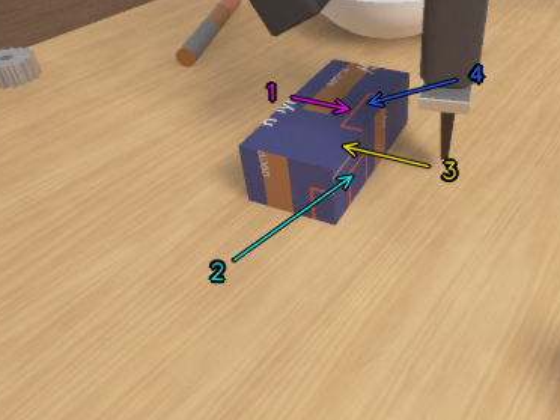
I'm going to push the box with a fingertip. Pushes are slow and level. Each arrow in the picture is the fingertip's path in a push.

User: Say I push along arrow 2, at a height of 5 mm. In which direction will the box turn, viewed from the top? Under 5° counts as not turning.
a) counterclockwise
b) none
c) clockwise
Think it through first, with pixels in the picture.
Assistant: The push goes from [234, 260] to [351, 176].
In the picture, it goes mostly right.
The center of mass is at [334, 132]. Projected to the push's height, it's at [335, 152].
The push's line passes below the center of mass.
Pushing right, below the center of mass, turns it counterclockwise.
Answer: a
